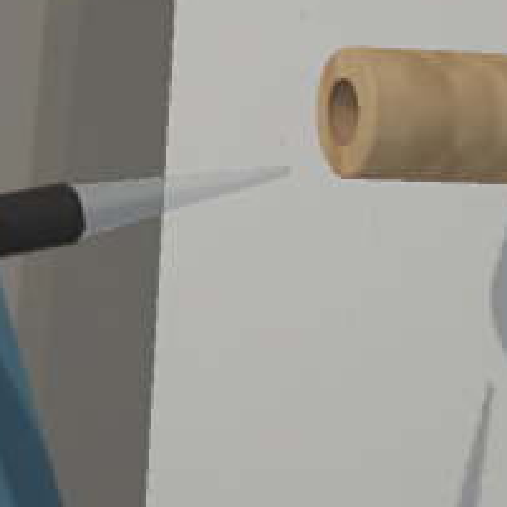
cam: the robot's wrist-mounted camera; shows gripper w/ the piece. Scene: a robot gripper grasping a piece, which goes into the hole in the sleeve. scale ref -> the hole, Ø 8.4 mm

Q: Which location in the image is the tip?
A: [288, 170]
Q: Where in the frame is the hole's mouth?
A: [342, 112]
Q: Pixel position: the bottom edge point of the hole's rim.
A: [343, 147]
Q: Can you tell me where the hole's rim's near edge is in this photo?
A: [359, 111]
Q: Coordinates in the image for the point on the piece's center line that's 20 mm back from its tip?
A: [138, 199]
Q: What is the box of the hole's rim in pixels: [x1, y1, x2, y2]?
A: [327, 77, 359, 147]
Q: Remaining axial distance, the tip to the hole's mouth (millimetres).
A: 4.2 mm
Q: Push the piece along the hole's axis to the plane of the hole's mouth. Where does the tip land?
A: [320, 171]
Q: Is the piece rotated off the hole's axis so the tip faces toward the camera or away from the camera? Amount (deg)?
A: 3° away
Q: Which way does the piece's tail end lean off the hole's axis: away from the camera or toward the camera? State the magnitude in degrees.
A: 3° toward
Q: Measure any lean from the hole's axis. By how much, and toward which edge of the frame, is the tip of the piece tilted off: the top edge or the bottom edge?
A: 12° toward the top edge
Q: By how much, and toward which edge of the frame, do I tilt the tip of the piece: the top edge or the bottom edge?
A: 12° toward the bottom edge
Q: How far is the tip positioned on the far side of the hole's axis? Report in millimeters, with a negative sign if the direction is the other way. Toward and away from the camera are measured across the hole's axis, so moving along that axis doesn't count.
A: 6.3
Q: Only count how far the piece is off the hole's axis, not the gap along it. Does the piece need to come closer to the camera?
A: Yes.
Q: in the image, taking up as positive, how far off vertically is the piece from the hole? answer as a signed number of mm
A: -7.4 mm
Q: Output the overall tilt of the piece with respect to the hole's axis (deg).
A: 12
